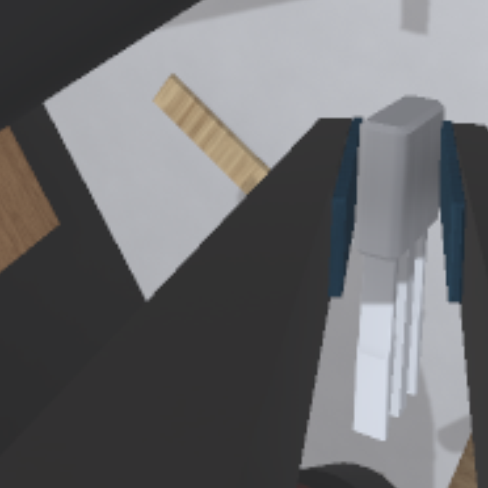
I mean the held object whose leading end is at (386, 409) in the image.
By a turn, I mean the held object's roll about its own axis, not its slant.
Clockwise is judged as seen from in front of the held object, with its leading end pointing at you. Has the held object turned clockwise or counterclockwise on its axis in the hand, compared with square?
Counterclockwise
